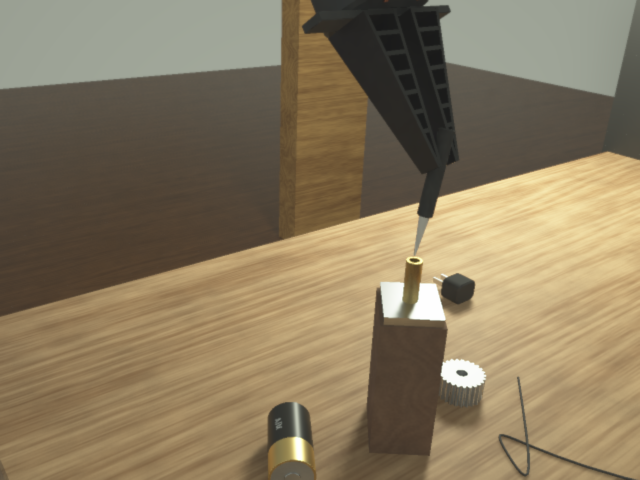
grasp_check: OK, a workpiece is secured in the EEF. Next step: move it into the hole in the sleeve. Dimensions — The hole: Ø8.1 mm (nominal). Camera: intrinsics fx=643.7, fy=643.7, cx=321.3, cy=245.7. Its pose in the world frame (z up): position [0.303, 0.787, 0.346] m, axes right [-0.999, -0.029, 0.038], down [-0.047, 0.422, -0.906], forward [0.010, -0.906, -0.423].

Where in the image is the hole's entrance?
[414, 260]

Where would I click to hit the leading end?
[414, 255]

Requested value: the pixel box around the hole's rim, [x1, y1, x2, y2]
[408, 257, 420, 262]

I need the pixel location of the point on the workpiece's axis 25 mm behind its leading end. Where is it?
[423, 221]

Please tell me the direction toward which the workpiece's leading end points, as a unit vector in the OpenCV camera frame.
[-0.21, 0.95, 0.22]

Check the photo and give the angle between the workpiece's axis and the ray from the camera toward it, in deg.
78

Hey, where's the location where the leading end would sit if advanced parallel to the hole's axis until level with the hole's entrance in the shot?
[413, 259]

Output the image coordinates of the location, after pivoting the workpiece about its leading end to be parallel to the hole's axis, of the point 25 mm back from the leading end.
[417, 222]

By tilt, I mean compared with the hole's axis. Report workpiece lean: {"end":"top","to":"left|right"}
{"end":"top","to":"right"}

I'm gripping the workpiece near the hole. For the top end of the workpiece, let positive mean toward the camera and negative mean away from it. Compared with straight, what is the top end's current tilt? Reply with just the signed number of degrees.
-14

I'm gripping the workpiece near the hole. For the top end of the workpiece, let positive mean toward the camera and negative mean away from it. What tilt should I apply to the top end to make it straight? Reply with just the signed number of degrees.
14

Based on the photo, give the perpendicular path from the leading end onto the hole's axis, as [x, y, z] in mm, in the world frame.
[-0.4, 1.5, 0.0]

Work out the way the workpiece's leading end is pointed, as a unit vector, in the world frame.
[0.17, 0.21, -0.96]

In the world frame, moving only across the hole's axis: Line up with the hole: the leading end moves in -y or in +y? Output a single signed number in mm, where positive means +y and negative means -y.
1
